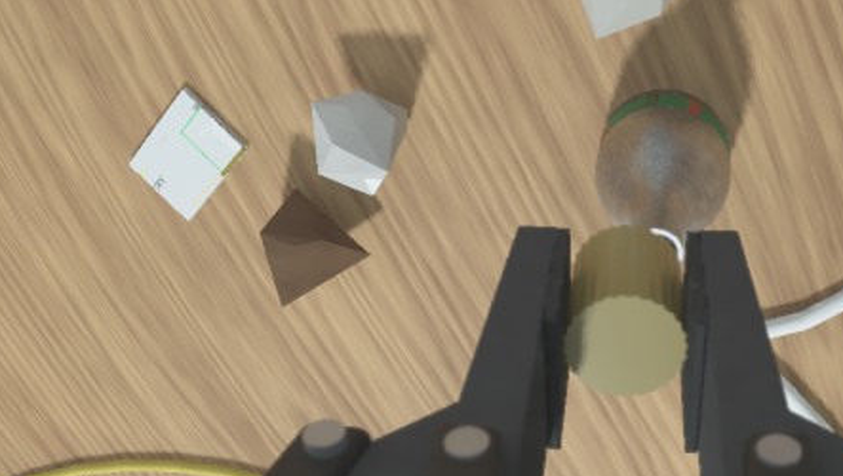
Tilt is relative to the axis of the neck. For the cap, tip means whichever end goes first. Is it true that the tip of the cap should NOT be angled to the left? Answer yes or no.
yes
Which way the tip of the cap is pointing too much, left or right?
It points too much to the left.
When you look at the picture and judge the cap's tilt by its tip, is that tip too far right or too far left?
The tip is too far left.
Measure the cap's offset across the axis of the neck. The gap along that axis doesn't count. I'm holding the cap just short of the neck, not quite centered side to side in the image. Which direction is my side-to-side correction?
Rightward.
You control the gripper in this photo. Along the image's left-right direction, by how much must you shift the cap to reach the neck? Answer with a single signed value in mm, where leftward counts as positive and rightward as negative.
-4.6 mm
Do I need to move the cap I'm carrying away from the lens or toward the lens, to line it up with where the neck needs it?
I need to move it away from the lens.
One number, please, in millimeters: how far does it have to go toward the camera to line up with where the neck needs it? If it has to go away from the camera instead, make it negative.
-10.4 mm
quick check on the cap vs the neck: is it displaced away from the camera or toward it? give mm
toward the camera, 10.4 mm
